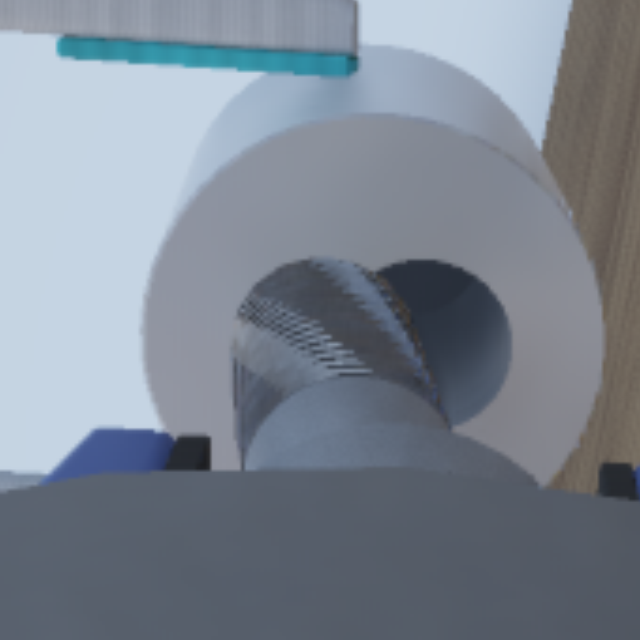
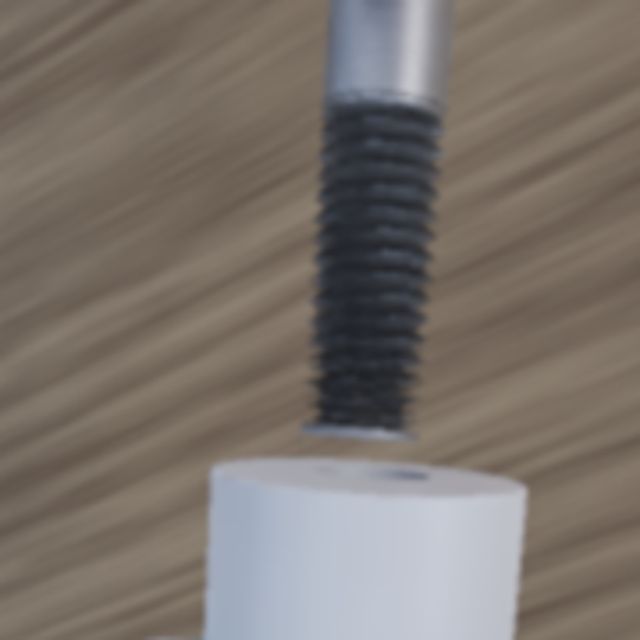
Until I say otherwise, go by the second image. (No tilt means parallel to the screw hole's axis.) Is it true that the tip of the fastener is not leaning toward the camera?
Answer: No
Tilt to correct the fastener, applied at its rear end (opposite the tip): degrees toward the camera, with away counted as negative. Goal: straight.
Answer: 4°
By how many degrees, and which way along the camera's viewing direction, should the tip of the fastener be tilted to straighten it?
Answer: 4° away from the camera
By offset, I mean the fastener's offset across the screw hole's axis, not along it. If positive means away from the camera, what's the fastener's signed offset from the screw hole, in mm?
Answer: -8.9 mm
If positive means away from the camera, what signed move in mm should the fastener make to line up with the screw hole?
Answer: +8.9 mm
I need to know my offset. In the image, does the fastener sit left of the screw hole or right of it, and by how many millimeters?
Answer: Left of it, 2.0 mm
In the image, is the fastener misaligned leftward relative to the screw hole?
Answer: Yes
